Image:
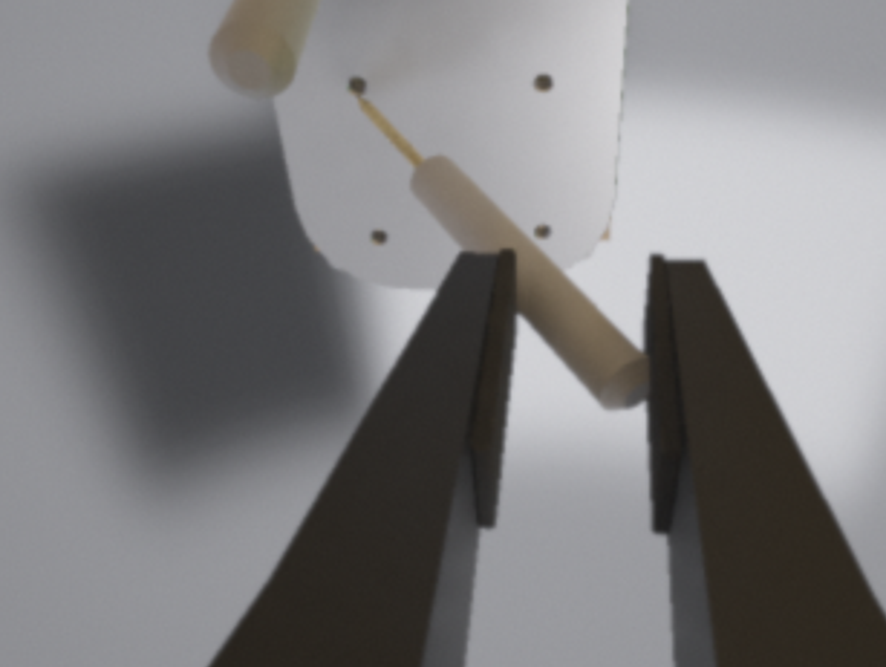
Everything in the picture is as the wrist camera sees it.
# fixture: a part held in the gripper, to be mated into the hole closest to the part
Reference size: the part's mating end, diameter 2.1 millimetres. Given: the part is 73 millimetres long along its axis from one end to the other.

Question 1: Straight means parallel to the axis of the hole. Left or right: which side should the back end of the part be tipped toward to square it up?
Left

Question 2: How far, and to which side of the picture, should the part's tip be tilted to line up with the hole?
28° to the right

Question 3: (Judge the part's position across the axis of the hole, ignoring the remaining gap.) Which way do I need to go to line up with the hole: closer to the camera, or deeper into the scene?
Closer to the camera.

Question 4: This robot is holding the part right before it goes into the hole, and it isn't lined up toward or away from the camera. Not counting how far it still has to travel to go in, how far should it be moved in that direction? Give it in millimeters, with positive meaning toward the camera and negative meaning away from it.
+1.1 mm

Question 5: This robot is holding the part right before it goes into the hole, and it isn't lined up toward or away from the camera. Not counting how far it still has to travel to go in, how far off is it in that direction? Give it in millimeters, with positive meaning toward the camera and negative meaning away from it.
-1.1 mm
